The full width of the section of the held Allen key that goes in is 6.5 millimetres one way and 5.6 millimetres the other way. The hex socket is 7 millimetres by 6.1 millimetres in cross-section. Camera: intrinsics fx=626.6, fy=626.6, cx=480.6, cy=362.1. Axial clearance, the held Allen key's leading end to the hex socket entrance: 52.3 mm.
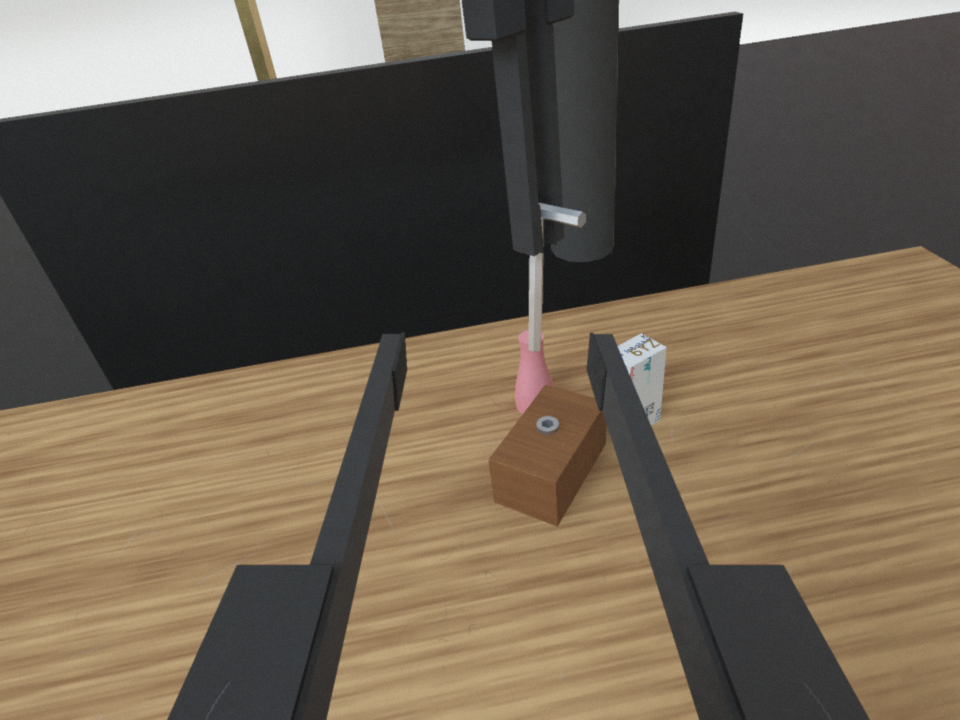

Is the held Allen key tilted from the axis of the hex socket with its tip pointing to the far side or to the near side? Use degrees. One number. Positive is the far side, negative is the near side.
-9
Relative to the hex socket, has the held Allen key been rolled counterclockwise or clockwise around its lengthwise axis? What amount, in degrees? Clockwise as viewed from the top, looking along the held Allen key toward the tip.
Unclear from this view: probably between 20° clockwise and 9° counterclockwise. I'd look again from closer, or from another side.
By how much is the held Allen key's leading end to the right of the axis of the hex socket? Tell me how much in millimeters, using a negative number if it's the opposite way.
-4
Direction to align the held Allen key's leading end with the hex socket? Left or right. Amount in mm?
Right, 4 mm
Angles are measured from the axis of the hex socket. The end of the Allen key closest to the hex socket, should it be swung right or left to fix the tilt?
It should be swung right.
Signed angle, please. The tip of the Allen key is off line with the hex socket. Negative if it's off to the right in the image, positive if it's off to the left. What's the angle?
4°
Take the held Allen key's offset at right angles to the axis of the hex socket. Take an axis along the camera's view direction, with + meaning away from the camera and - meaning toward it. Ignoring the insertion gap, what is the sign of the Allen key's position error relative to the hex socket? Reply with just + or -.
-
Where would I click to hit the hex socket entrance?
(547, 423)
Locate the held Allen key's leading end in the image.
(534, 349)
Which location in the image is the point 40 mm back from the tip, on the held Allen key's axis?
(536, 270)
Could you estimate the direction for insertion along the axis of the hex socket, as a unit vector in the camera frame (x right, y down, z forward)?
[0.10, 0.80, 0.59]
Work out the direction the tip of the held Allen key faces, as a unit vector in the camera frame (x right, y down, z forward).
[0.02, 0.88, 0.47]
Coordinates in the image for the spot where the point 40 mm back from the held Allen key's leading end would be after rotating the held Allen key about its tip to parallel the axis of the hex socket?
(530, 275)
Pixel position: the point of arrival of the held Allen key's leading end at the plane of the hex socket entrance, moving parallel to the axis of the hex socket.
(539, 429)
